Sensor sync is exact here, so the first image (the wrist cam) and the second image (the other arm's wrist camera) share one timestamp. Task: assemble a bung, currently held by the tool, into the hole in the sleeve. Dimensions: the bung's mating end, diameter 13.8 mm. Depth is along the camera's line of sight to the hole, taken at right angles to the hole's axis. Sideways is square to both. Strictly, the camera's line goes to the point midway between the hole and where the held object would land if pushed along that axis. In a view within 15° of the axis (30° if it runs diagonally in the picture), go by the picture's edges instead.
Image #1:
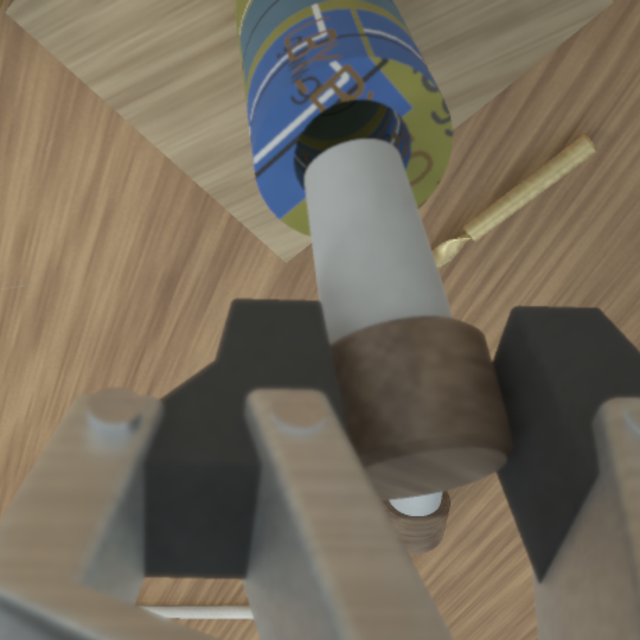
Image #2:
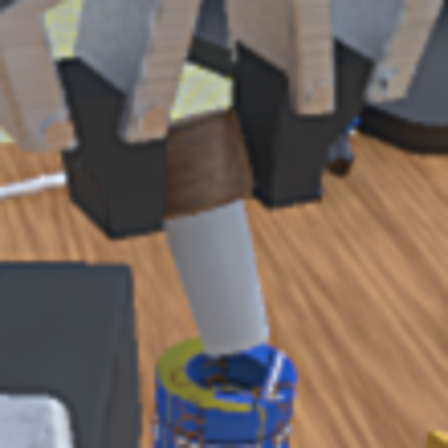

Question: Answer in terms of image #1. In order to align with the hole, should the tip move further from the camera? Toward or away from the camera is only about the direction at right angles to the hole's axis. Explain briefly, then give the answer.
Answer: Image #1: tip at [352, 171], hole at [352, 156]
Image #2: tip at [237, 343], hole at [226, 371]
Let g be the gap along the axis, d the offset away from image #1's camera, and s the offset to the right in image #1
s ≈ -0.5 mm
In image #1 it looks 1.7 mm out along the axis: 0.49 g + 0.87 d = 1.7
In image #2 it looks 4.9 mm out along the axis: 0.85 g + 0.29 d - 0.45 s = 4.9
Solving: g = 6.0 mm, d = -1.4 mm
=> Yes
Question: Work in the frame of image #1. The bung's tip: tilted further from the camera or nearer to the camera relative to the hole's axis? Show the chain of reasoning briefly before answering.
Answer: If it were straight, the bung would be seen about 30° from end-on
It's seen about 55° from end-on
Its tail end leans 55 - 30 = 25° further from the camera, so its tip points nearer to the camera
=> Nearer
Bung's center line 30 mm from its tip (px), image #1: [403, 400]
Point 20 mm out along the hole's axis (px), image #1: [378, 243]
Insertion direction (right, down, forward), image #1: [0.00, -0.70, 0.71]
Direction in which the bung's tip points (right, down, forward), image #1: [-0.11, -0.93, 0.36]
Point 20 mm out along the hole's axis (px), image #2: [234, 270]
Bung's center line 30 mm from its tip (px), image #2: [191, 172]
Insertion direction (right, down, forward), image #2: [-0.09, 0.81, 0.58]
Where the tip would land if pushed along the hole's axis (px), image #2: [235, 373]
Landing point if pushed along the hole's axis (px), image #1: [345, 147]
